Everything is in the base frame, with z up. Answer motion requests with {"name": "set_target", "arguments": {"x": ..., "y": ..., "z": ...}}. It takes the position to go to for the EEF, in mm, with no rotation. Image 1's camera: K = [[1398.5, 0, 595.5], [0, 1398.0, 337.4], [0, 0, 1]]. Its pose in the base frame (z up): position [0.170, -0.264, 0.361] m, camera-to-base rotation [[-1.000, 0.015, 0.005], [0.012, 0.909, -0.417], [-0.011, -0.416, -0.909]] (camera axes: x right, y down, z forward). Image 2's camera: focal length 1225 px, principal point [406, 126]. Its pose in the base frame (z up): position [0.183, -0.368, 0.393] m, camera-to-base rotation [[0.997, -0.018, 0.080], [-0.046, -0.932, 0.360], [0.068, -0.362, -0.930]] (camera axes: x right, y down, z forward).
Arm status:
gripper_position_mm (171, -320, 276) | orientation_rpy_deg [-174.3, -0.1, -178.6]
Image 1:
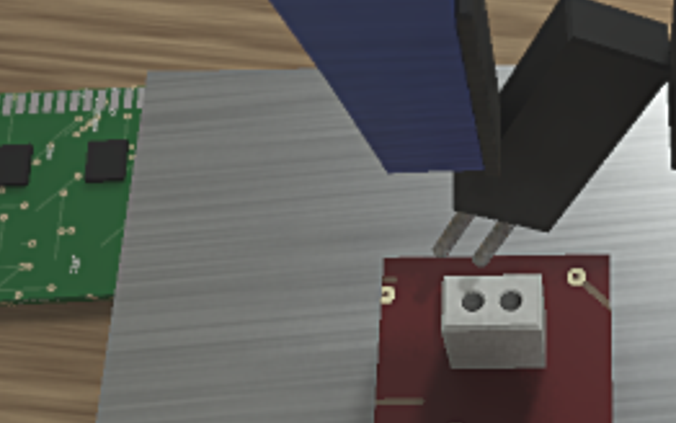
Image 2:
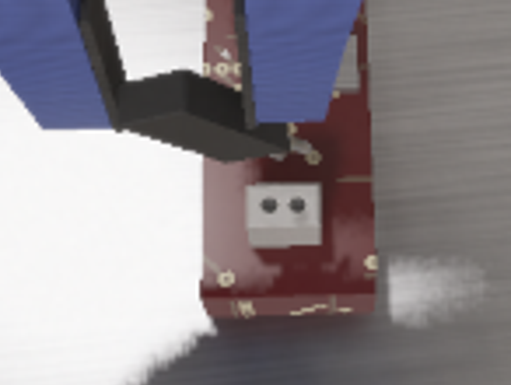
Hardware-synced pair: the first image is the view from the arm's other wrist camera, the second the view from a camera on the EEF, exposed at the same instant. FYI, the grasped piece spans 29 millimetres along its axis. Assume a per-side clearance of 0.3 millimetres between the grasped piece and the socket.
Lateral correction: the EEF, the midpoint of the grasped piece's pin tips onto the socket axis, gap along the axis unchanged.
{"name": "set_target", "arguments": {"x": 169, "y": -322, "z": 276}}

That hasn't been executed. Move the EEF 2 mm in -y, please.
{"name": "set_target", "arguments": {"x": 171, "y": -322, "z": 276}}
